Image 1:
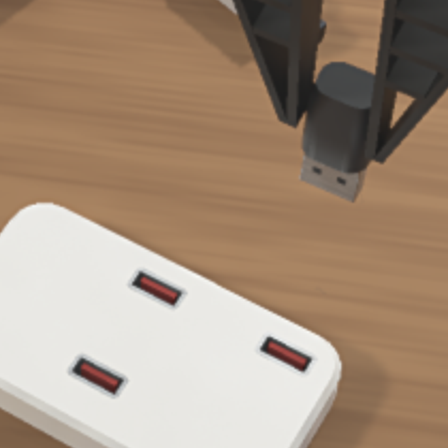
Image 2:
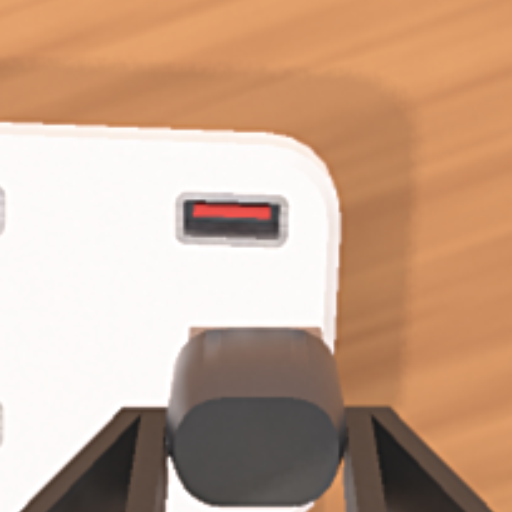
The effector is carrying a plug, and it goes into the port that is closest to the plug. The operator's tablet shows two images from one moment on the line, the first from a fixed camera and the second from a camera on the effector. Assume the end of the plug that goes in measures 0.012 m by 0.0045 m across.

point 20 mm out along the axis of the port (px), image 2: (230, 250)
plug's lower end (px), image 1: (331, 183)
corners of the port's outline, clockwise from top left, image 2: (183, 199), (280, 203), (279, 239), (182, 236)
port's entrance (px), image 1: (286, 354)
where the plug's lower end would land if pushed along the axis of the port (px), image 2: (252, 210)
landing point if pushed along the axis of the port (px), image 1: (298, 354)
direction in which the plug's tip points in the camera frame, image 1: [0.04, 0.50, 0.86]
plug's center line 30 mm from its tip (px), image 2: (256, 443)
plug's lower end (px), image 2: (254, 349)
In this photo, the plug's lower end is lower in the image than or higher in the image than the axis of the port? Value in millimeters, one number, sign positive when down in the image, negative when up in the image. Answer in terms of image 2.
-1
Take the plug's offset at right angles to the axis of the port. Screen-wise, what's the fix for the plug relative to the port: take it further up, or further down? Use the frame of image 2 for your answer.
Take it further down on the screen.
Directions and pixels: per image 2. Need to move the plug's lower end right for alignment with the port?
no
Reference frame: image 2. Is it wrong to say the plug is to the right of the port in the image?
No
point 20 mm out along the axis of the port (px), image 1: (293, 312)
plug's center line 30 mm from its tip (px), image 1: (348, 92)
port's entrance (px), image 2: (231, 219)
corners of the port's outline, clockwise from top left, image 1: (268, 335), (313, 358), (304, 373), (258, 350)
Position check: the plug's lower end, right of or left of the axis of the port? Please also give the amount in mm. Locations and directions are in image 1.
right, 3 mm
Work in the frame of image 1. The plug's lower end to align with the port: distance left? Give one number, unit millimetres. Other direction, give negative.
+3
